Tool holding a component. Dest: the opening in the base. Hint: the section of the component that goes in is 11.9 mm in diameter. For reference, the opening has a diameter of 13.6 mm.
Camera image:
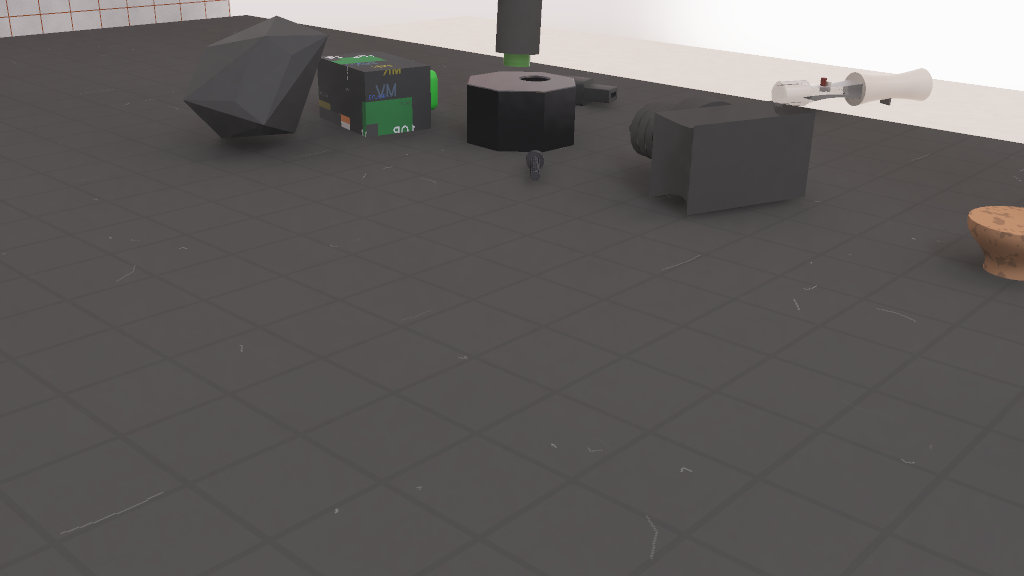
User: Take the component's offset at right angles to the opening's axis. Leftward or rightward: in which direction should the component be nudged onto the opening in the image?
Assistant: Rightward
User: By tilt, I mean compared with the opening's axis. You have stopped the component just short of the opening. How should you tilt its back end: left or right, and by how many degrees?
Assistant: Left, 2°
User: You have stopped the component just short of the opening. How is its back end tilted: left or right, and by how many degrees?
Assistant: Right, 2°
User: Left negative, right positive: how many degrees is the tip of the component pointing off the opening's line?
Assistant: -2°
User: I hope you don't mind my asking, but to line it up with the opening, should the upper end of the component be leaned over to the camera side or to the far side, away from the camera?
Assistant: Camera side
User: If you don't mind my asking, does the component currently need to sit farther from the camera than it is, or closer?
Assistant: farther
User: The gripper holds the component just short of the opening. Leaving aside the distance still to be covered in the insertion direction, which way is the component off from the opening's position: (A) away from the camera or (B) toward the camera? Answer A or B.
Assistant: B
